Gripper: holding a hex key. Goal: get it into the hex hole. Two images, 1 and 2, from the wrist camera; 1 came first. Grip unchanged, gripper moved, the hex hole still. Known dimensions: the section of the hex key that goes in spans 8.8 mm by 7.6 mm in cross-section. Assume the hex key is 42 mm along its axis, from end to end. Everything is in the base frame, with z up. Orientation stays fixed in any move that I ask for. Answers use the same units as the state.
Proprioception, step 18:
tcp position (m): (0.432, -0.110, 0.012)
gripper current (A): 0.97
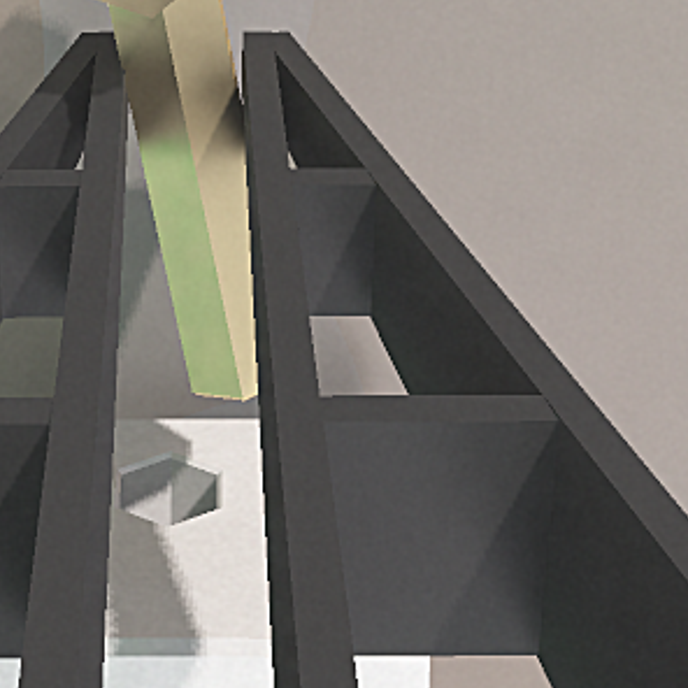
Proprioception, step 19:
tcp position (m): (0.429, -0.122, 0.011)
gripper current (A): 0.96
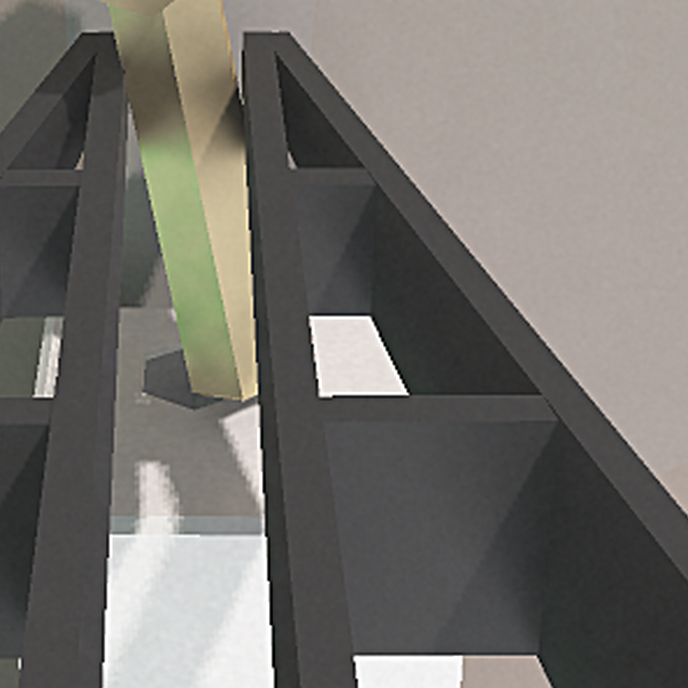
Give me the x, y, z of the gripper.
(0.429, -0.122, 0.011)
